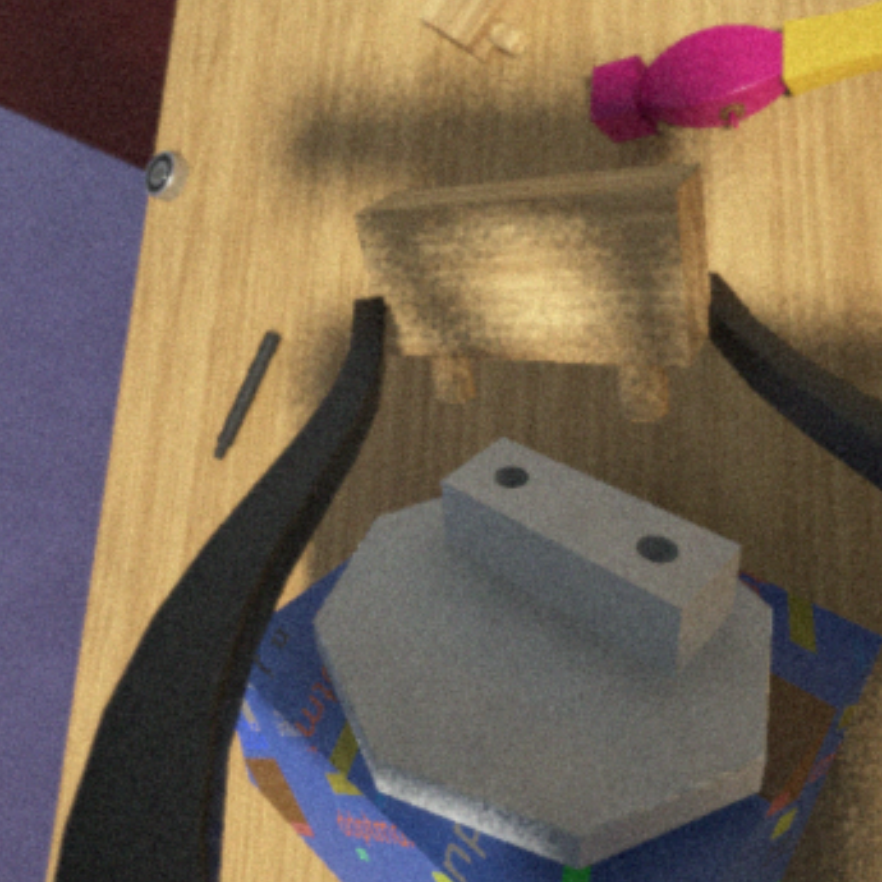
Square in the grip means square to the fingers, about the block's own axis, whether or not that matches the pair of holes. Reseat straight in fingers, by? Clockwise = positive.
-29.4°
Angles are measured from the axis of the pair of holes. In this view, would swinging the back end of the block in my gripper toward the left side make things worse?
Yes
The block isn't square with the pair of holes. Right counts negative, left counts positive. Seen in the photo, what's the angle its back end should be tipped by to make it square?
-7.6°
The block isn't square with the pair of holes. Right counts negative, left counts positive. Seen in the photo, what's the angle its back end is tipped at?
7.6°
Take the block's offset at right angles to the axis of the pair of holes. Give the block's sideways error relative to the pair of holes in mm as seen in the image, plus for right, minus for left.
-6 mm
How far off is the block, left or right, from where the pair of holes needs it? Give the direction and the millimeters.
6 mm left
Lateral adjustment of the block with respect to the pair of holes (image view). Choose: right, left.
Right
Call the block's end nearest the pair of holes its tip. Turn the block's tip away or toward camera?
away
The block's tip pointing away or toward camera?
toward
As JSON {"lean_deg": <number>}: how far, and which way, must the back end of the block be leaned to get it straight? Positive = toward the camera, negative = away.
{"lean_deg": 6.3}
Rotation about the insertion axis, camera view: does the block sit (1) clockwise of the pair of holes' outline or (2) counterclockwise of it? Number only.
2
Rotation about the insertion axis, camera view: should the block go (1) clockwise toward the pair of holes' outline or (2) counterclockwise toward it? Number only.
1
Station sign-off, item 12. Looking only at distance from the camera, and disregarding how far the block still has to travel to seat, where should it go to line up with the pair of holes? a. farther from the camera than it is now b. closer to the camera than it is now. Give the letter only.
a
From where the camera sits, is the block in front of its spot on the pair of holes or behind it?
in front
